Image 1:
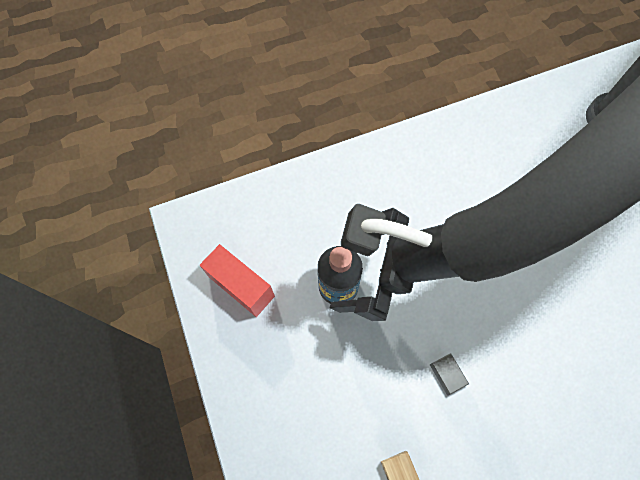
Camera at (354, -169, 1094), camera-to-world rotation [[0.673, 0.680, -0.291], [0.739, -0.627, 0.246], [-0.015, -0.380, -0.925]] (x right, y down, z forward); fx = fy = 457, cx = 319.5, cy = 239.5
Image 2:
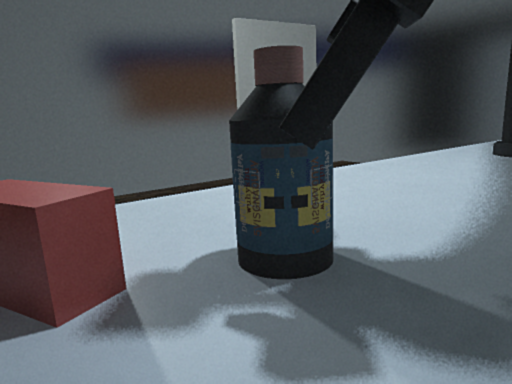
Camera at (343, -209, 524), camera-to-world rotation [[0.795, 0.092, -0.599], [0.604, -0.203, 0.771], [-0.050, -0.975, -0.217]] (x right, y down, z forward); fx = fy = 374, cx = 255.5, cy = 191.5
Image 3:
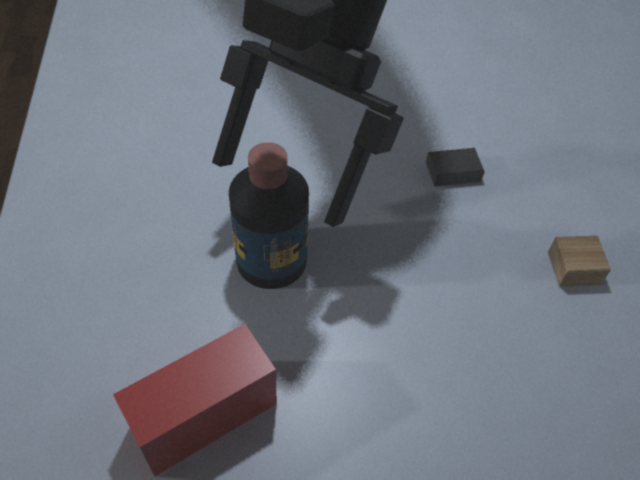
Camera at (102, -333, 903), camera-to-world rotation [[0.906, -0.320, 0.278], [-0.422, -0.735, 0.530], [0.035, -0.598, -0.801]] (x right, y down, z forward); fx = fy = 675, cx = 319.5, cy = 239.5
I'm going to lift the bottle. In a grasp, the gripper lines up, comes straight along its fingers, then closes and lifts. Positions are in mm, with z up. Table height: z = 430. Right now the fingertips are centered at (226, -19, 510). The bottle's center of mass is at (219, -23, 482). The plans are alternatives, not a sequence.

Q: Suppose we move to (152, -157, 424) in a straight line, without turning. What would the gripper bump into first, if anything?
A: The bottle

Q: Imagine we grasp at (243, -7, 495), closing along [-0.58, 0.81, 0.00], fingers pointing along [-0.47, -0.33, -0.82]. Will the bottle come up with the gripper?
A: No.

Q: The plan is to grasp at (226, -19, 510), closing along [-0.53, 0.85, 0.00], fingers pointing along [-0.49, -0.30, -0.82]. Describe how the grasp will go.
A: It's held firmly, and lifts cleanly.

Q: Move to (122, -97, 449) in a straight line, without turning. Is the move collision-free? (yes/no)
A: no

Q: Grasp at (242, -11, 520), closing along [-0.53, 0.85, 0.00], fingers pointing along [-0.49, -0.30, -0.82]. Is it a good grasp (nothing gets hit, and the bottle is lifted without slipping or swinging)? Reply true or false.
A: false

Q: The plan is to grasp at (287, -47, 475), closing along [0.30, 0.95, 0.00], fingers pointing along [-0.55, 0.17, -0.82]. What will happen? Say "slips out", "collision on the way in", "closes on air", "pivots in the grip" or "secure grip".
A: closes on air
